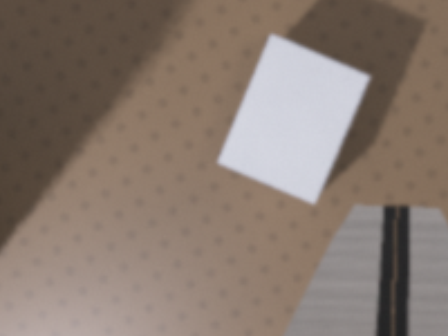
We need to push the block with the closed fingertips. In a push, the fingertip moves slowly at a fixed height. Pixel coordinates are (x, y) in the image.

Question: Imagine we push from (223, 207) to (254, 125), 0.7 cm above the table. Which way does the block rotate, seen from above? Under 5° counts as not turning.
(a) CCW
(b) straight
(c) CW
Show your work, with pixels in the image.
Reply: In the image, it goes mostly up.
The center of mass is at (298, 117).
The push's line passes left of the center of mass.
Pushing up, left of the center of mass, turns it clockwise.
Answer: c
